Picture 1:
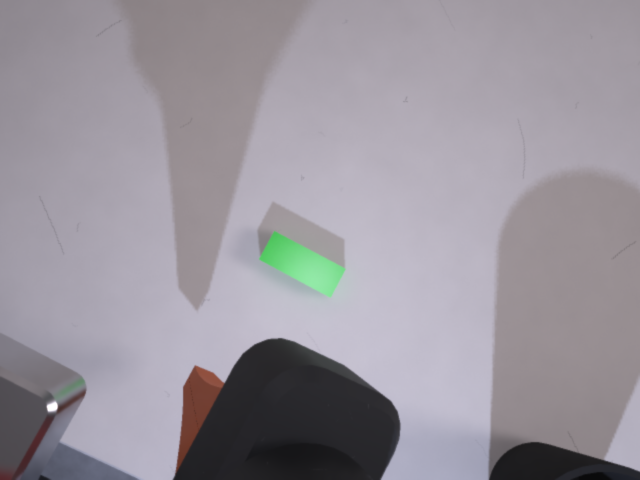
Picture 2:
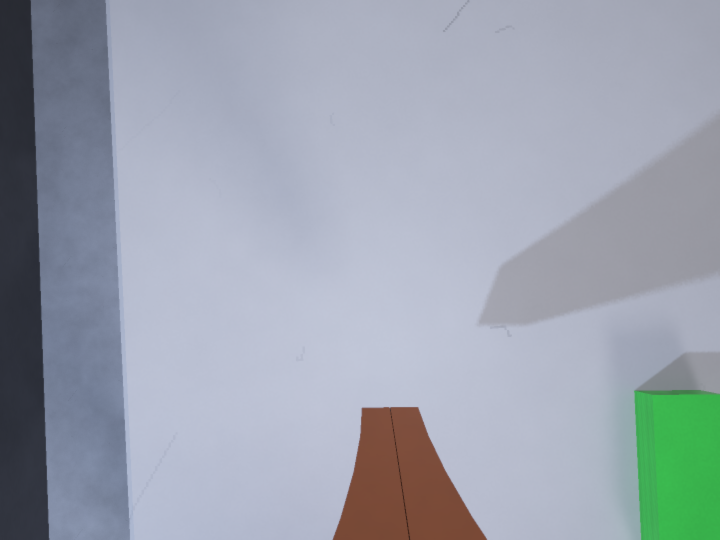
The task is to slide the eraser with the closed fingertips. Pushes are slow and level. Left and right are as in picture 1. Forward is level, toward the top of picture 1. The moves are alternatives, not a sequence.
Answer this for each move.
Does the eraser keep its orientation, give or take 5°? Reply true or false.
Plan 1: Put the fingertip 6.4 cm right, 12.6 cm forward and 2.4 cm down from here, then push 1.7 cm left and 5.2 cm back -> false
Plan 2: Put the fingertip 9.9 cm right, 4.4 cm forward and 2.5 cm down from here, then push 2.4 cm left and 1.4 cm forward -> true
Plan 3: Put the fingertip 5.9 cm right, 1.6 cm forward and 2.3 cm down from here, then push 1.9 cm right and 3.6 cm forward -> false
